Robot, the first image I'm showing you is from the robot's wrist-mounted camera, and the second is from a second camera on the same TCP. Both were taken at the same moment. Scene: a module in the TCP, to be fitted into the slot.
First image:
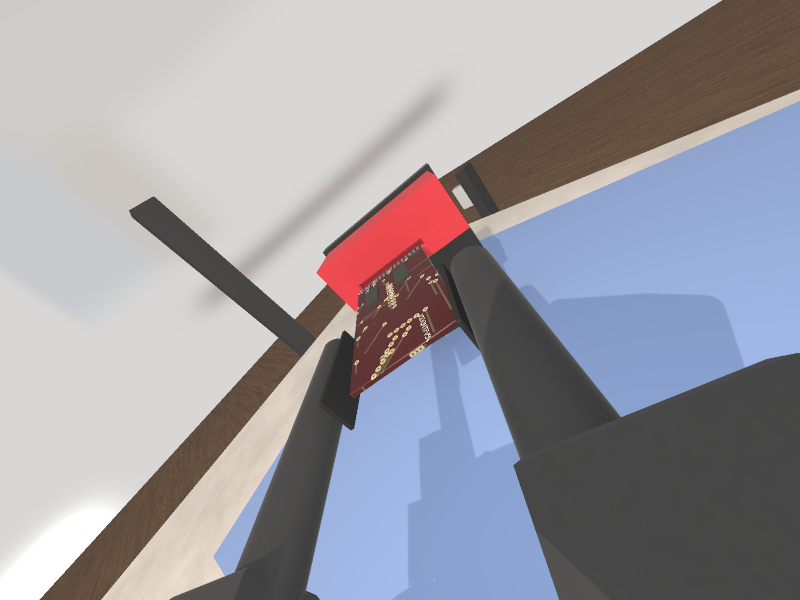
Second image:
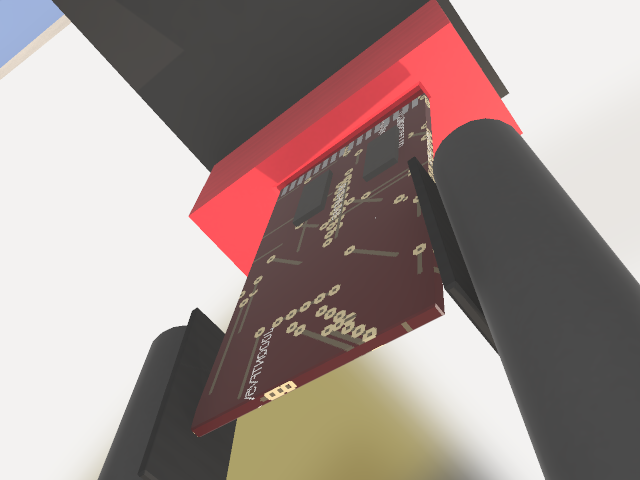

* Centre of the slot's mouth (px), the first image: [391, 265]
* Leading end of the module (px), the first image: [389, 270]
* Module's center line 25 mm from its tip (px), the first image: [393, 294]
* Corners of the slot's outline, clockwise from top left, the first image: [359, 286], [421, 239], [424, 244], [363, 290]
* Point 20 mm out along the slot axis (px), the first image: [391, 284]
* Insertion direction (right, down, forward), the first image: [-0.03, -0.46, 0.89]
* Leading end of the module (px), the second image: [351, 146]
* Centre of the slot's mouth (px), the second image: [347, 144]
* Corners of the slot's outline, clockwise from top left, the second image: [275, 188], [418, 86], [426, 96], [283, 197]
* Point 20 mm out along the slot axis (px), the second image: [345, 188]
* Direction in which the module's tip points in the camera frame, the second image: [0.12, -0.52, 0.84]
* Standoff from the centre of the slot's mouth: 3.4 mm
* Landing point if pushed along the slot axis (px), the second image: [351, 140]
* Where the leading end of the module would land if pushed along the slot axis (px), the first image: [389, 267]
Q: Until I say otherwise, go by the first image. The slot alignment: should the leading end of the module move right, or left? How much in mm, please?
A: 0.7 mm right
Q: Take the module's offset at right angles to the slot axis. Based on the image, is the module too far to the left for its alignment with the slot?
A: Yes
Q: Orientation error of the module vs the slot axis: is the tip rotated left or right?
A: Left
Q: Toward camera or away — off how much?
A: 0.8 mm away from the camera.
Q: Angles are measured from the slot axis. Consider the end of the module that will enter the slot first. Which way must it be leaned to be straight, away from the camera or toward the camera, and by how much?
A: Toward the camera, 2°
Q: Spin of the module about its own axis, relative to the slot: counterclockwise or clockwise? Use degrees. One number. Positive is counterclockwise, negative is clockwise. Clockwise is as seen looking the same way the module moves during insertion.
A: 0
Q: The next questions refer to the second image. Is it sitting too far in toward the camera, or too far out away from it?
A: Too far in toward the camera
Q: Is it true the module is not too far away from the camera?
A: Yes
